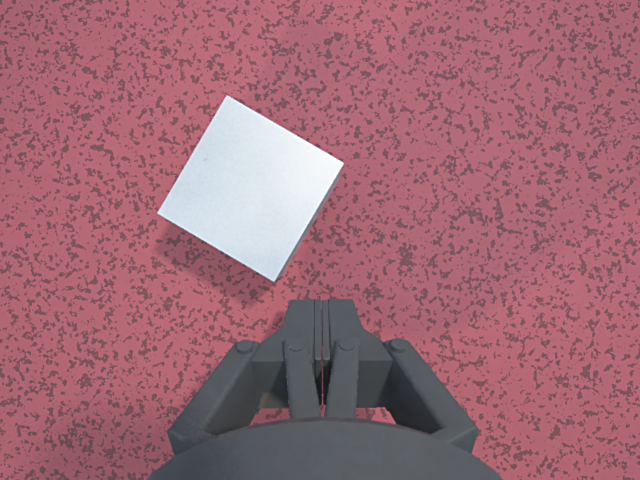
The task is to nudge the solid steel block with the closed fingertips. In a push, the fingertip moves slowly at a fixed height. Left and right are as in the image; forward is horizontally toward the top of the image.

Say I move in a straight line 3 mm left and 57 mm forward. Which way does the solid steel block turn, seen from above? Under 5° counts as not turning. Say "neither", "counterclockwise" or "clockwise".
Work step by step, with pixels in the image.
The push goes from (321, 321) to (313, 165).
In the image, it goes mostly up.
The center of mass is at (258, 194).
The push's line passes right of the center of mass.
Pushing up, right of the center of mass, turns it counterclockwise.
Answer: counterclockwise

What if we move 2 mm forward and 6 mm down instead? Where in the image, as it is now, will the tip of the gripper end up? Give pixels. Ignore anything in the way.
(320, 314)
